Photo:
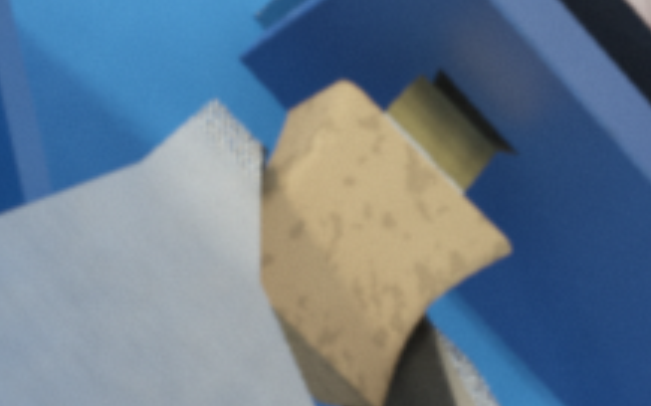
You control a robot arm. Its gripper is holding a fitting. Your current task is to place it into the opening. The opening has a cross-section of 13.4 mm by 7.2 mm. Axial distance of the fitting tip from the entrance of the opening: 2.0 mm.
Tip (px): (448, 116)
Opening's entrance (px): (465, 116)
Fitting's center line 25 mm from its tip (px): (300, 284)
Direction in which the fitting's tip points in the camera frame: [0.63, -0.68, 0.37]
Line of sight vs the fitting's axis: 66°
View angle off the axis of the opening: 65°
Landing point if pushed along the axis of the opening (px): (460, 103)
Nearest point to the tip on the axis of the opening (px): (454, 128)
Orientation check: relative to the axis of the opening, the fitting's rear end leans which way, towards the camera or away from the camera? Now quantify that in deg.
Away, 1°
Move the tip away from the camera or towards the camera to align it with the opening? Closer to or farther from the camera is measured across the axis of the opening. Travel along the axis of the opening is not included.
Away
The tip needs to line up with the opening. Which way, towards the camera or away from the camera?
Away
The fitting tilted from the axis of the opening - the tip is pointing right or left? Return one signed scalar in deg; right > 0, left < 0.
-1
